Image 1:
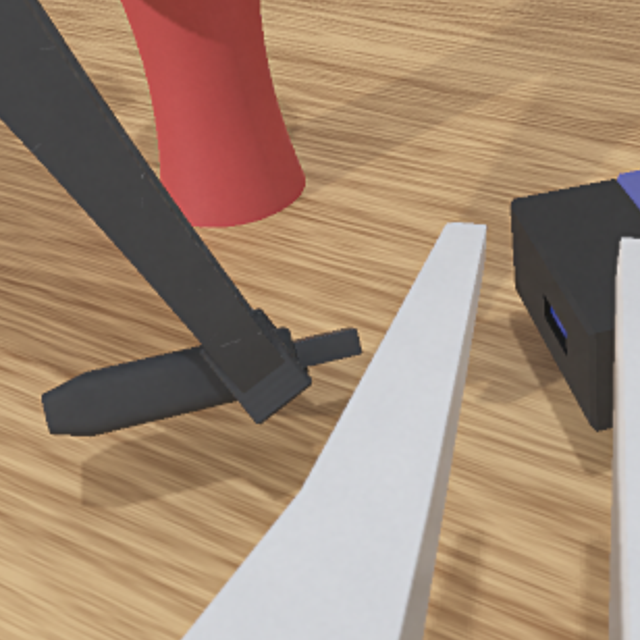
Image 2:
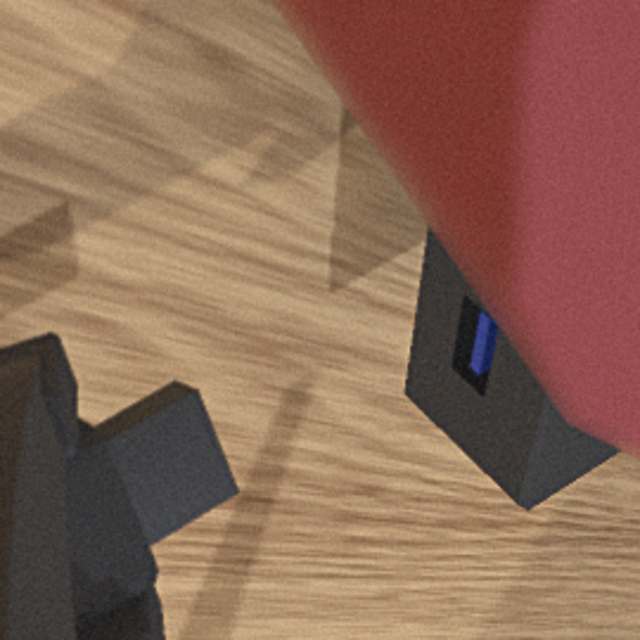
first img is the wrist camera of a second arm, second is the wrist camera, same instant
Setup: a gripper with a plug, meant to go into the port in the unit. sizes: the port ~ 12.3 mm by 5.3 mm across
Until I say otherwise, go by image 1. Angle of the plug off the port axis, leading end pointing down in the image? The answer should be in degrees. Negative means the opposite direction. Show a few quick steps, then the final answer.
Leading end at [356, 339]
50 mm back along its center line: [60, 409]
If it were straight, that would be at [60, 404]
The difference has a component of 4.8 px down in the image
At about 6.03 px/mm, that's 4.8 / 6.03 = 0.8 mm
Its rear end leans asin(0.8 / 50) = 1° that way, so its leading end points up in the image
So: -1
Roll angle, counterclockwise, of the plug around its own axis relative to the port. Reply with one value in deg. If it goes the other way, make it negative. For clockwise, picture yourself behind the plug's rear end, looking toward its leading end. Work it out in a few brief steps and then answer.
Across its leading end, its midline runs from [353, 327] to [359, 352]
Matched to the port, that would run from [355, 329] to [358, 350]
So it's rolled about 33° counterclockwise
So: +33
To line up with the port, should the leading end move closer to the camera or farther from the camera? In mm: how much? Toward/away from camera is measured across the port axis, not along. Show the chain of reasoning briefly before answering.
Image 1: leading end at [356, 339], port at [555, 324]
Image 2: leading end at [208, 435], port at [474, 346]
Let g be the gap along the axis, d the offset away from image 1's camera, and s the offset downward in image 1
s ≈ -4.9 mm
In image 1 it looks 34.6 mm out along the axis: 0.97 g + 0.24 d = 34.6
In image 2 it looks -5.5 mm across the axis (down is positive): -0.91 d - 0.41 s = -5.5
Solving: g = 33.6 mm, d = 8.3 mm
So: Closer, 8.3 mm
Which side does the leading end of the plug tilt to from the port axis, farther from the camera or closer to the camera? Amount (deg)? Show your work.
If it were straight, the plug would be seen about 86° from end-on
It's seen about 85° from end-on
Its rear end leans 86 - 85 = 1° closer to the camera, so its leading end points farther from the camera
So: Farther, 1°
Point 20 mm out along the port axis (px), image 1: [444, 349]
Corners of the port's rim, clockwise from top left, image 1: [543, 293], [566, 332], [567, 357], [544, 317]
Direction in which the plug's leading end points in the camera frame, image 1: [0.95, -0.22, 0.23]
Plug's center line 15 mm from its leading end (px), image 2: [75, 513]
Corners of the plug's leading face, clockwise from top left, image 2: [176, 378], [199, 387], [241, 492], [218, 480]
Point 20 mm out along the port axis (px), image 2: [324, 435]
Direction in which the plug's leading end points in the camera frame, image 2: [0.84, -0.45, 0.29]
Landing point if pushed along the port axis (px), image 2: [478, 280]
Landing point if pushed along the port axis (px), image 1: [538, 300]
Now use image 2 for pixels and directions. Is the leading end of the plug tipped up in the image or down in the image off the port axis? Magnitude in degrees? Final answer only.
Up, 1°
